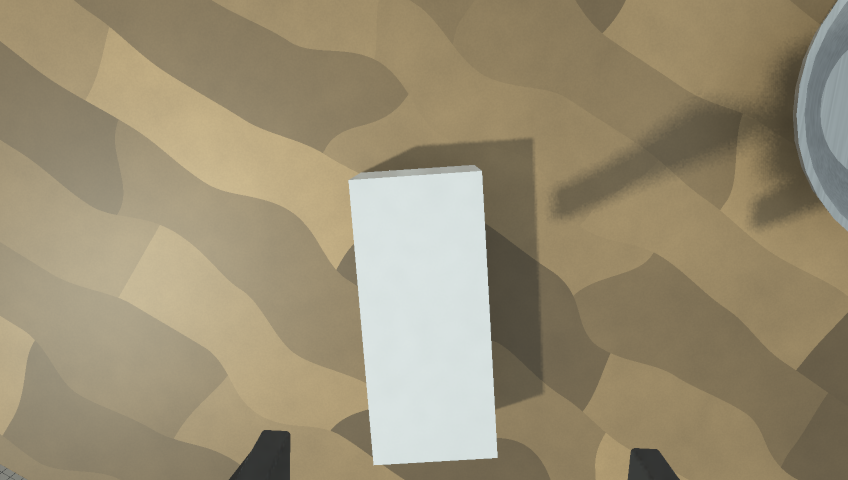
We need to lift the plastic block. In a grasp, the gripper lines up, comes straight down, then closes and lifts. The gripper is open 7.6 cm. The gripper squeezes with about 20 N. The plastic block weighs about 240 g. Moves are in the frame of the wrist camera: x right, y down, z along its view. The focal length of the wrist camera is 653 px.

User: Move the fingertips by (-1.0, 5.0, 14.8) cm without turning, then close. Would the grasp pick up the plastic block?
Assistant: No.

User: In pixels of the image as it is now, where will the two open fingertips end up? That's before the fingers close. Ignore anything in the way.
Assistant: (335, 458) and (503, 467)

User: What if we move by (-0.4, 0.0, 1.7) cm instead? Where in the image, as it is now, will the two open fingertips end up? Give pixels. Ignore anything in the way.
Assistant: (290, 434) and (592, 449)

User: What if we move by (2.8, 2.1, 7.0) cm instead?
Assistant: (417, 450) and (645, 461)

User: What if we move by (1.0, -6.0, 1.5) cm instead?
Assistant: (342, 196) and (647, 211)

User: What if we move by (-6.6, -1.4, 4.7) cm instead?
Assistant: (102, 355) and (357, 367)

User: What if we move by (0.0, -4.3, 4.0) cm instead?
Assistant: (319, 261) and (583, 274)
